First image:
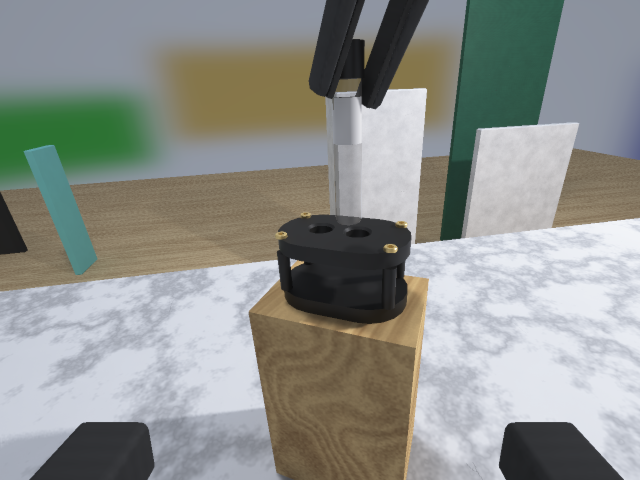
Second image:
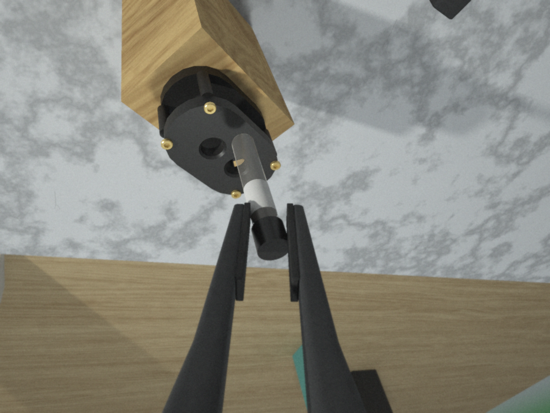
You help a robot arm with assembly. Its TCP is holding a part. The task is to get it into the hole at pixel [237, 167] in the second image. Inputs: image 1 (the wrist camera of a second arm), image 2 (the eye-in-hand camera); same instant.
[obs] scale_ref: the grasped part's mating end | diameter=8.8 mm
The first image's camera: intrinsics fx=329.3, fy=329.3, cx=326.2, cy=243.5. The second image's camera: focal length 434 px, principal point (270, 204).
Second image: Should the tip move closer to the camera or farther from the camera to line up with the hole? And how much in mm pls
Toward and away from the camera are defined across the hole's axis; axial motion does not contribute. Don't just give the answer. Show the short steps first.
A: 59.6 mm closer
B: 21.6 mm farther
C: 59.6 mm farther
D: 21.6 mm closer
The second image: tip at (242, 141), hole at (237, 167)
The first image: tip at (348, 221), hole at (320, 227)
Let g be the gap along the axis, d the offset away from the second image's camera, and s the offset to the right in the second image
s ≈ 5.0 mm
In the second image it looks -9.2 mm out along the axis: 0.68 g + 0.74 d - 0.01 s = -9.2
In the first image it looks 1.9 mm out along the axis: 0.93 g + 0.29 d - 0.24 s = 1.9
Solving: g = 10.1 mm, d = -21.6 mm
Answer: B
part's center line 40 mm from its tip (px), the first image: (346, 94)
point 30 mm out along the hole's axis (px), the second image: (250, 217)
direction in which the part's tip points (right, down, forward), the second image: [-0.22, -0.71, 0.66]
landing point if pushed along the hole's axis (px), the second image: (237, 126)
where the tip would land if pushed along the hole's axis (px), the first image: (348, 247)

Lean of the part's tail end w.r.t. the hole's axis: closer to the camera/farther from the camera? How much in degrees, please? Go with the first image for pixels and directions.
0°
